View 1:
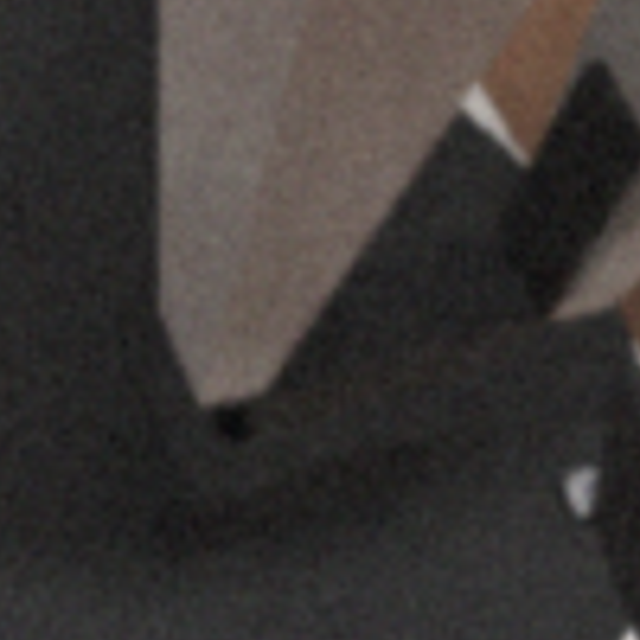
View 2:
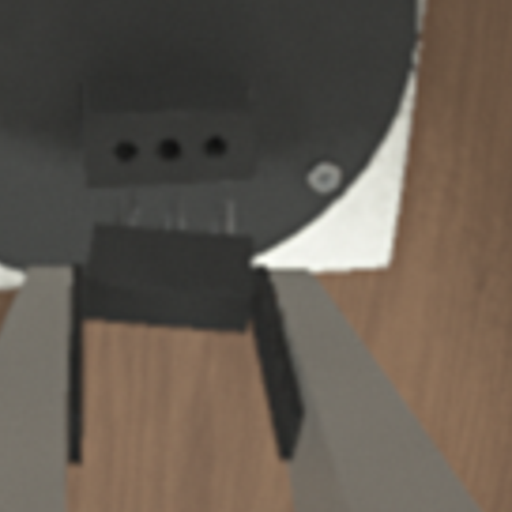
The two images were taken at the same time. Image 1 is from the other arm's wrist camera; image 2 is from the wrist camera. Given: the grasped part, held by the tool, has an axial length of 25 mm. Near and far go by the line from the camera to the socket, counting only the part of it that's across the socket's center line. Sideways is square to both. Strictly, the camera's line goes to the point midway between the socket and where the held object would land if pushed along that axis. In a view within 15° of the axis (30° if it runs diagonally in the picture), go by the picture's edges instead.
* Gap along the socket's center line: 8.7 mm
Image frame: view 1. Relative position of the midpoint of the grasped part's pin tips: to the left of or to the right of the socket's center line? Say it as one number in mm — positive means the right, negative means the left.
3.9
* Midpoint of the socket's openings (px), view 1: [301, 400]
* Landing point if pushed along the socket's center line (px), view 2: [171, 174]
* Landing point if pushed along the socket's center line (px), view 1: [324, 439]
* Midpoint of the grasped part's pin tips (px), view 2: [175, 200]
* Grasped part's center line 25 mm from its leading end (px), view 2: [167, 308]
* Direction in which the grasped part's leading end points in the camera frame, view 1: [-0.04, 0.43, 0.90]
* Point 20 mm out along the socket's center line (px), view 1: [348, 303]
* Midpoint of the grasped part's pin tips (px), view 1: [344, 399]
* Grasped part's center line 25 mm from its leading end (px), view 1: [394, 309]
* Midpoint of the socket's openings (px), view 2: [170, 150]
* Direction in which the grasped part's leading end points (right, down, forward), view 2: [0.10, -0.63, 0.77]
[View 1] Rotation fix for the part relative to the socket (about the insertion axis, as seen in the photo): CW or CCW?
CCW
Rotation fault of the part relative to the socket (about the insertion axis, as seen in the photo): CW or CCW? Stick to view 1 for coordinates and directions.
CW
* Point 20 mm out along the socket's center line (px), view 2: [179, 214]
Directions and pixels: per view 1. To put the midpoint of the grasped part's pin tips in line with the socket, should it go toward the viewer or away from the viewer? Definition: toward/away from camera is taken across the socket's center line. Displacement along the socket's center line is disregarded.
Away
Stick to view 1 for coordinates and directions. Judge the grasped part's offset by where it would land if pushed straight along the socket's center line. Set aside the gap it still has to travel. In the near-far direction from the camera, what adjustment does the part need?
Move it farther from the camera.
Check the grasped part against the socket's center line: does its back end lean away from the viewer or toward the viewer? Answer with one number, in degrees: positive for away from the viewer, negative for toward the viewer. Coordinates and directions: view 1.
-10
